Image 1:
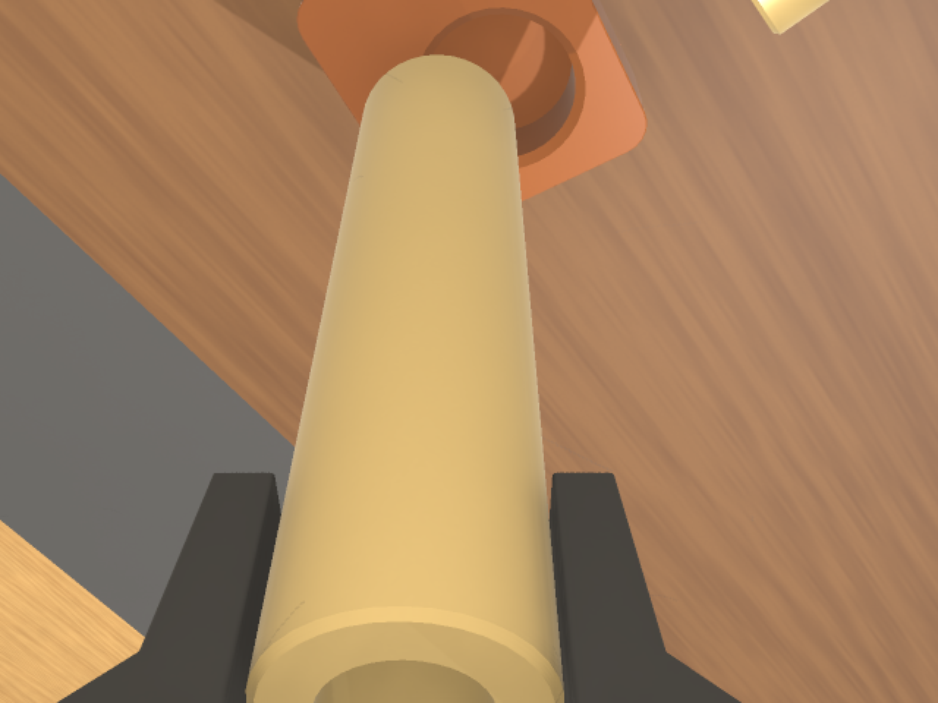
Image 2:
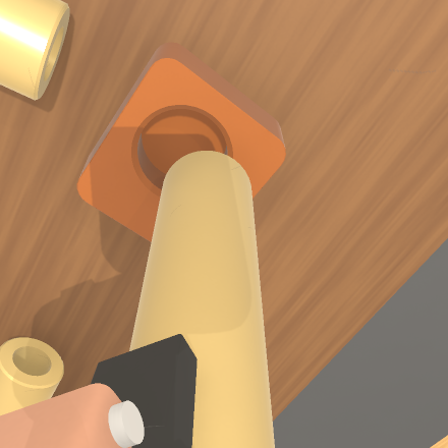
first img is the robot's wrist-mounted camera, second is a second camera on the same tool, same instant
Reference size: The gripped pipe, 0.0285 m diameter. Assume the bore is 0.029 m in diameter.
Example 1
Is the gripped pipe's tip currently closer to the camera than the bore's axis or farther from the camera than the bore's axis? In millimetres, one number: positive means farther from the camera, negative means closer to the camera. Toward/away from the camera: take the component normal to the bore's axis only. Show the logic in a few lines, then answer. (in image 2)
Image 2: tip at (207, 194), bore at (182, 156)
Image 1: tip at (438, 129), bore at (499, 93)
Let g be the gap along the axis, d the offset away from image 2's camera, and s the offset to the right in image 2
s ≈ 8.7 mm
In image 2 it looks 10.4 mm out along the axis: 0.39 g + 0.92 d - 0.05 s = 10.4
In image 1 it looks 6.5 mm out along the axis: 0.39 g - 0.46 d + 0.8 s = 6.5
Solving: g = 8.5 mm, d = 8.2 mm
Final answer: 8.2

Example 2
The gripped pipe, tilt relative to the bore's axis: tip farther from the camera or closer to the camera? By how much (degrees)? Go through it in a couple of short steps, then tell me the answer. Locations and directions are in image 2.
If it were straight, the gripped pipe would be seen about 26° from end-on
It's seen about 25° from end-on
Its tail end leans 26 - 25 = 1° closer to the camera, so its tip points farther from the camera
Final answer: Farther, 1°

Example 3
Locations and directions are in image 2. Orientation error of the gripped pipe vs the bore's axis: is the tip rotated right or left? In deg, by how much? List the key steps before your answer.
Tip at (207, 194)
50 mm back along its center line: (202, 279)
If it were straight, that would be at (204, 283)
The difference has a component of 2.4 px left
At about 3.99 px/mm, that's 2.4 / 3.99 = 0.6 mm
Its tail end leans asin(0.6 / 50) = 1° that way, so its tip points right
Final answer: Right, 1°

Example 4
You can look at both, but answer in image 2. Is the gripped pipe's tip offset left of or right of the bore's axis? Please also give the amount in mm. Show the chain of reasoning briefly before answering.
Tip at (207, 194), bore at (182, 156)
Gap along the axis ≈ 8.6 mm
Pushed straight in, it lands at (207, 182)
Its miss has a component of 26.8 px right
Scale that way ≈ 3.09 px/mm
Offset = 26.8 / 3.09 = 8.7 mm
Final answer: Right, 8.7 mm
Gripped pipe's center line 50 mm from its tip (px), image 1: (430, 275)
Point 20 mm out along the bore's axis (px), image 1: (499, 138)
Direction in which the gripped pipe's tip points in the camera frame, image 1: [0.00, -0.61, 0.80]
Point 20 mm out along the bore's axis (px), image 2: (179, 183)
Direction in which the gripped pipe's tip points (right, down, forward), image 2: [0.00, -0.61, 0.80]
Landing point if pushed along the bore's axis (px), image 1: (440, 110)

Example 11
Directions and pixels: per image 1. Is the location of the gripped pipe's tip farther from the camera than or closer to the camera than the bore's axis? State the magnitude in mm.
Farther, 4.2 mm

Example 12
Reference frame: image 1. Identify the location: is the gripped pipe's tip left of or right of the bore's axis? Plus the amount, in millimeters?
Left, 11.1 mm

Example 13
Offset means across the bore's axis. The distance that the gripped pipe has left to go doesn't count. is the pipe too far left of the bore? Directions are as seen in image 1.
yes
